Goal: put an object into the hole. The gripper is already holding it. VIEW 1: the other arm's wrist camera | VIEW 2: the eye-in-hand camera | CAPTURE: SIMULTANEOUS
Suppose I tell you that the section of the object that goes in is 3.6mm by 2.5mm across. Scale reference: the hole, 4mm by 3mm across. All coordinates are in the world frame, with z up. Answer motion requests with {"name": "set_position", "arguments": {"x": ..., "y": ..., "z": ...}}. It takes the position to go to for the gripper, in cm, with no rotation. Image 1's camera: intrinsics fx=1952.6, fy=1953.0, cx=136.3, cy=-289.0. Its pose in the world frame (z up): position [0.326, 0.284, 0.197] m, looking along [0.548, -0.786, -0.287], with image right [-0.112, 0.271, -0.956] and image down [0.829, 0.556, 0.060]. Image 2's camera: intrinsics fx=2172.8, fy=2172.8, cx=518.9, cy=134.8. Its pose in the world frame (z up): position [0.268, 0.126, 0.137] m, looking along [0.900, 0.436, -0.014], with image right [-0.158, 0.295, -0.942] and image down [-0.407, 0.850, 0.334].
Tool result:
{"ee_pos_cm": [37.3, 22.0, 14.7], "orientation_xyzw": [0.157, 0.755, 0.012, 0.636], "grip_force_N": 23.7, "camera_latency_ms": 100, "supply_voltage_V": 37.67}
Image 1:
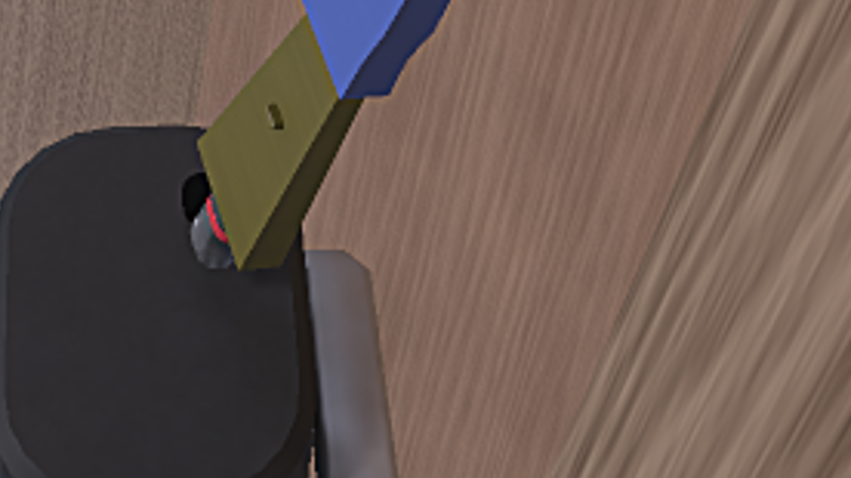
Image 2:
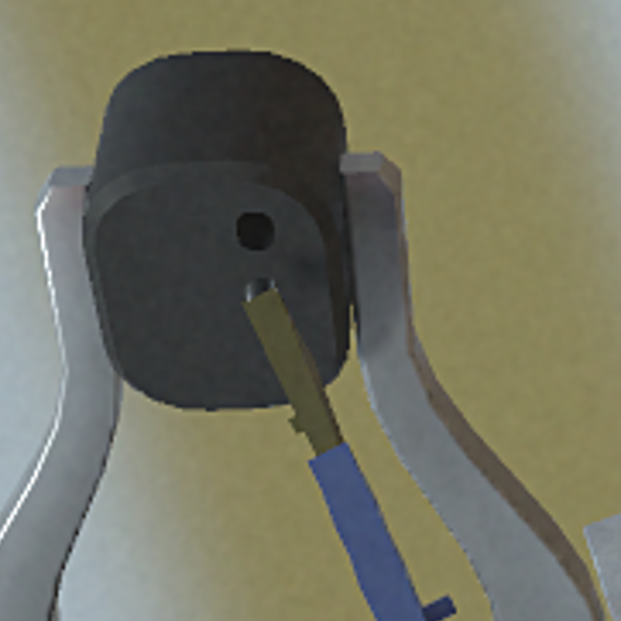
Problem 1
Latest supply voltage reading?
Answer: 37.67 V
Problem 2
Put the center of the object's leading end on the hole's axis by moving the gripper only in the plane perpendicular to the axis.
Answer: {"name": "set_position", "arguments": {"x": 37.2, "y": 21.6, "z": 14.6}}
